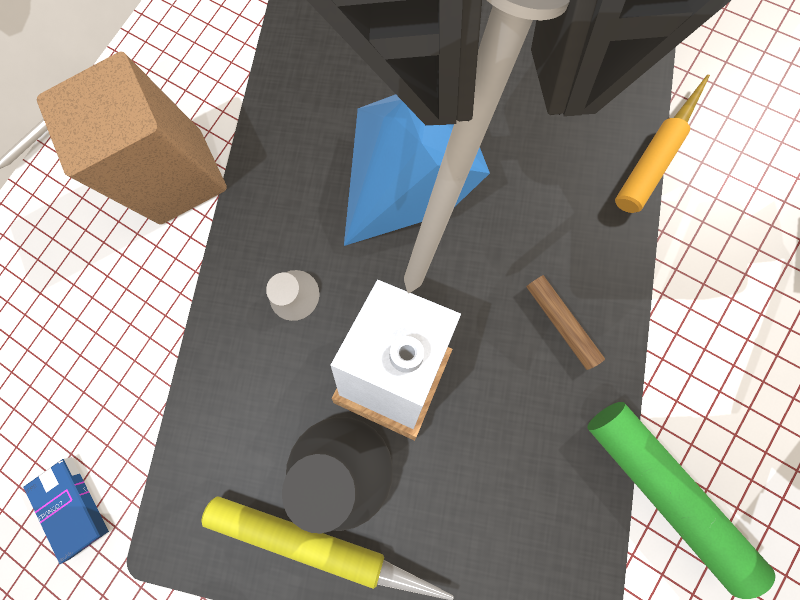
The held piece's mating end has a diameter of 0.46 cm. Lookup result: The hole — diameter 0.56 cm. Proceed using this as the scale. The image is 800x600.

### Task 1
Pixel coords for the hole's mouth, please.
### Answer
[407, 351]
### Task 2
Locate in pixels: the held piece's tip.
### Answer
[408, 292]
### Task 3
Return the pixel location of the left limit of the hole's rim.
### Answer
[399, 350]
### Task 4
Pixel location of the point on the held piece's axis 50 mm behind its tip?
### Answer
[464, 143]
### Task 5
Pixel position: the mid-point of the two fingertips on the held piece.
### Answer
[502, 85]
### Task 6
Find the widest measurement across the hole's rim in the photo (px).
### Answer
16 px
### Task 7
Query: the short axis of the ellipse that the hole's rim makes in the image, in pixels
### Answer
15 px
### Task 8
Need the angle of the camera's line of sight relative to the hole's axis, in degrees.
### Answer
21°
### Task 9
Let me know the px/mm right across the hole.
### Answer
2.9
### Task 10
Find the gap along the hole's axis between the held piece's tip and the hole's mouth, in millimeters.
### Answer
42.4 mm
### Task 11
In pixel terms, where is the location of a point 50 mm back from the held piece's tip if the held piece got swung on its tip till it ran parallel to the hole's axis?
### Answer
[431, 129]
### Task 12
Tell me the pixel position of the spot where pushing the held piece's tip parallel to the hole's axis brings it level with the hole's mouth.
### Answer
[400, 352]
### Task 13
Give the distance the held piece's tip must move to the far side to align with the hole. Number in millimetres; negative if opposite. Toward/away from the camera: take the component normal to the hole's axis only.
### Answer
0.6
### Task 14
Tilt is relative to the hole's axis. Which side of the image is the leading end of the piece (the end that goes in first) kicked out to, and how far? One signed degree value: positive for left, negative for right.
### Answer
6°
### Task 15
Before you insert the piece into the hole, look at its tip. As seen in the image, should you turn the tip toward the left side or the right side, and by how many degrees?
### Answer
The right side, 6 degrees
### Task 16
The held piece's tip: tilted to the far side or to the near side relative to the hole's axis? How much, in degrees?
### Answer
far side, 2°
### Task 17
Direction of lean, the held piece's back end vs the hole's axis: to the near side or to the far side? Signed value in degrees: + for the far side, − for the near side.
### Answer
-2
